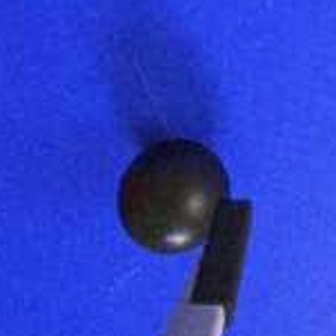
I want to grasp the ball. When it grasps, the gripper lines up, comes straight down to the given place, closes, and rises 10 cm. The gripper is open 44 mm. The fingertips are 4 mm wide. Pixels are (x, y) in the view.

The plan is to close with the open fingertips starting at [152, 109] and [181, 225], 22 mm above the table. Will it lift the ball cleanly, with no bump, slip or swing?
No
